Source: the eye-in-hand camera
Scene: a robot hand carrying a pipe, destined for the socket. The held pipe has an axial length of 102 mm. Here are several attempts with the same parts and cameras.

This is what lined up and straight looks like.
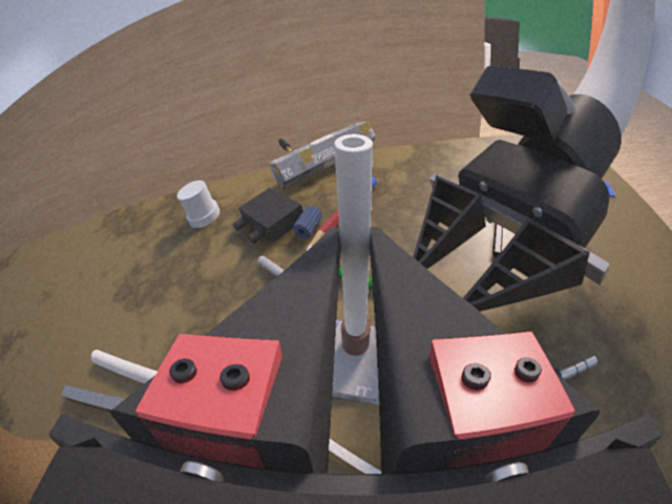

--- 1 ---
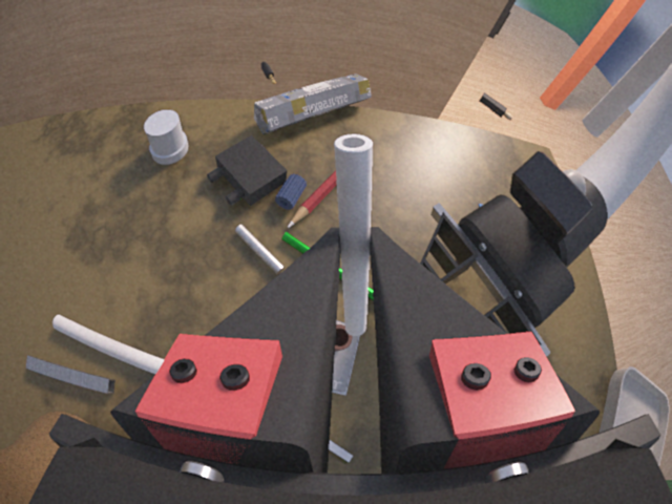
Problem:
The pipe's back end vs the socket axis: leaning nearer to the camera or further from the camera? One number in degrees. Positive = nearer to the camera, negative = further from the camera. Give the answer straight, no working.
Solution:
10
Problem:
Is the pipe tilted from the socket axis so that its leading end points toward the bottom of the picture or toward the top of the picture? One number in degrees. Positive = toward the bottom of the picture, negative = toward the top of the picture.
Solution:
27

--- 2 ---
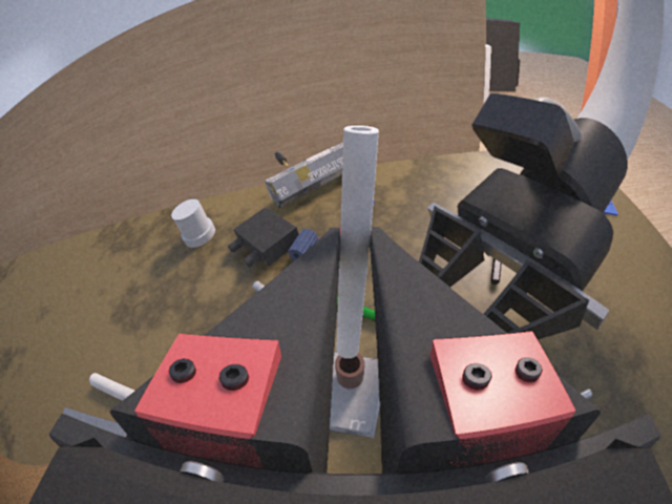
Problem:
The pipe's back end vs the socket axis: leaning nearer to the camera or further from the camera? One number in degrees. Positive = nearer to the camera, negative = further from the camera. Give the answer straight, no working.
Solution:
-13
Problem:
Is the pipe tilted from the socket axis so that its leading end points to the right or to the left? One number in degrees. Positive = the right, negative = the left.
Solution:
-4

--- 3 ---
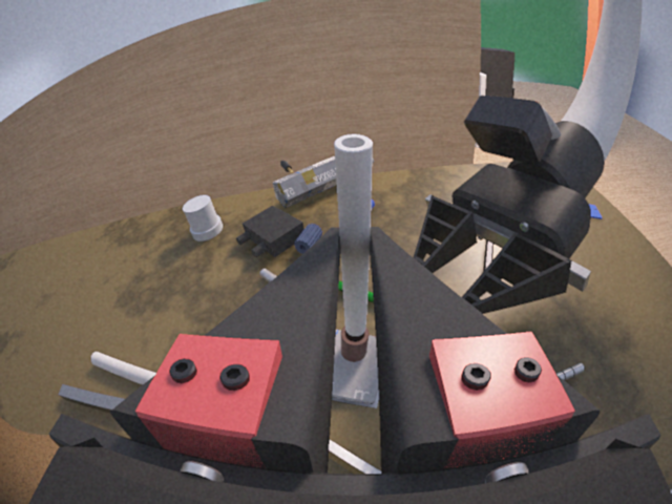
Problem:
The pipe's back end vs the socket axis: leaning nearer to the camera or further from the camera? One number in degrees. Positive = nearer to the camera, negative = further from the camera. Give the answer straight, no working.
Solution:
5
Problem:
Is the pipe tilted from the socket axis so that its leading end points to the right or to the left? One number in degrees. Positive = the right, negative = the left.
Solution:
2

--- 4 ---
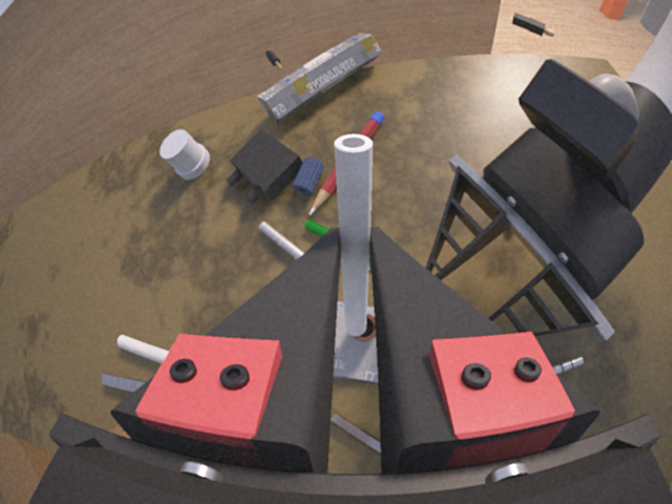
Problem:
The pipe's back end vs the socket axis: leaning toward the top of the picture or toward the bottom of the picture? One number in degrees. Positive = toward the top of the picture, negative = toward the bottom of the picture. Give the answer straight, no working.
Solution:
26
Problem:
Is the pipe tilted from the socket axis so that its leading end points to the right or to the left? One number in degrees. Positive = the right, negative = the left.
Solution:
-1

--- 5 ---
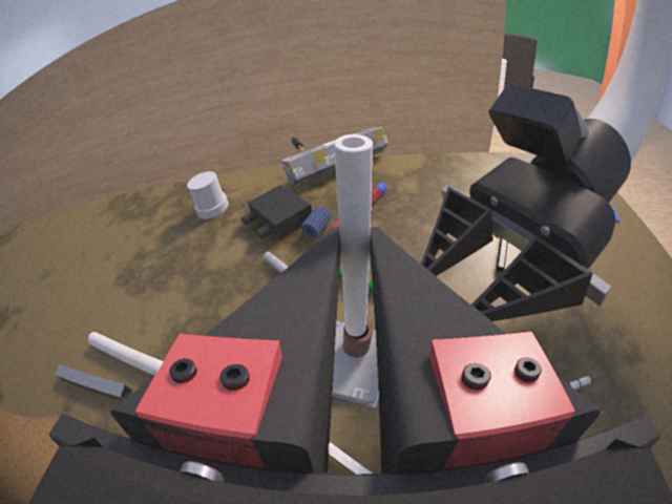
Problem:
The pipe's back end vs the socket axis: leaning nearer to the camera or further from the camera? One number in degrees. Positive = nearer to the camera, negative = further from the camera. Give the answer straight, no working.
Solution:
1
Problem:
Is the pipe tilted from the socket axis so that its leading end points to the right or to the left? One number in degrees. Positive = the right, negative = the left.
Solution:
3

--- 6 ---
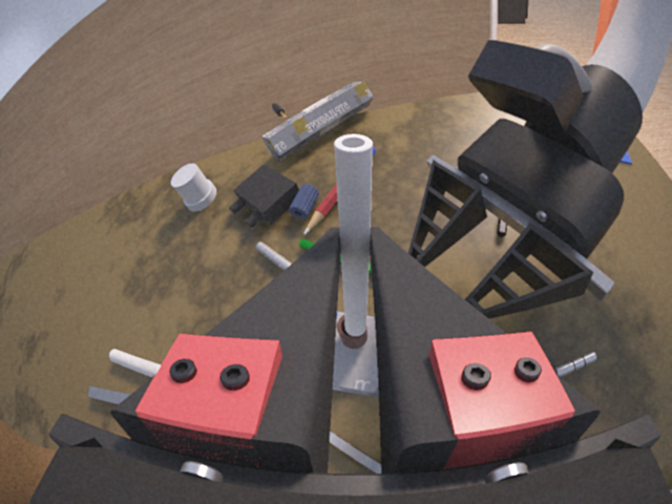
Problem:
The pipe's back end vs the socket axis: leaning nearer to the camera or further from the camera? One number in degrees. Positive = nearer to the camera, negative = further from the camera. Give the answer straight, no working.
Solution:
-10
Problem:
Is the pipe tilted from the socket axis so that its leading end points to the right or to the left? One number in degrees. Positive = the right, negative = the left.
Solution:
-7

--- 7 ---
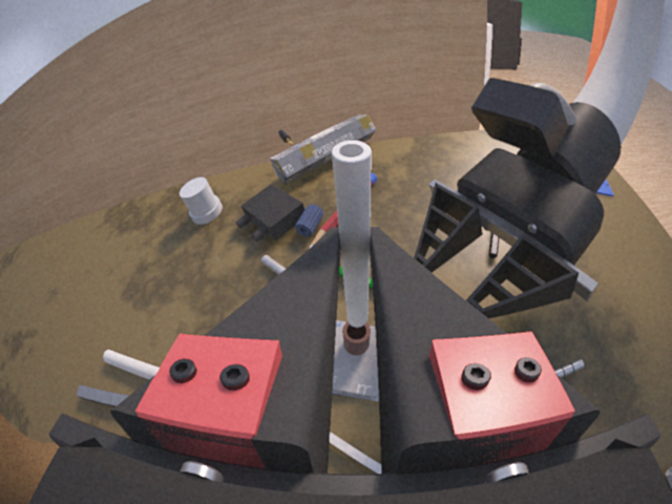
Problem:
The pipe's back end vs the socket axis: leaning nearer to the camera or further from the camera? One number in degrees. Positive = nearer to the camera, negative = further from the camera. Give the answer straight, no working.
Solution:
1
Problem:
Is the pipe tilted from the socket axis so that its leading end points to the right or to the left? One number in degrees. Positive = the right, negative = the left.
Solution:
1
